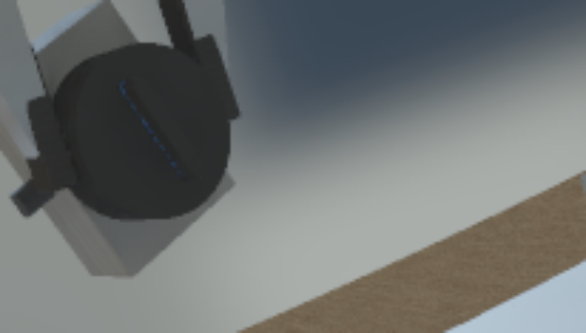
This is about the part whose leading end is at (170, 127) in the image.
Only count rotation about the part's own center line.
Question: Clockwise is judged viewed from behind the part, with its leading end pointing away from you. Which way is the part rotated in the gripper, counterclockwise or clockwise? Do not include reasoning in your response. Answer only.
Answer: clockwise

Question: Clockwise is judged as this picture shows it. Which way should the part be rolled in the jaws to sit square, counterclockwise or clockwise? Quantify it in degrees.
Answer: 17 degrees clockwise

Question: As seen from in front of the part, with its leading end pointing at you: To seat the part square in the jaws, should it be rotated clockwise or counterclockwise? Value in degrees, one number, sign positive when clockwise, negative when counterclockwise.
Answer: 17

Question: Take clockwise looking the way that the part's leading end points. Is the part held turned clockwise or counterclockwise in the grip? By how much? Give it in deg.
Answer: 17 degrees clockwise
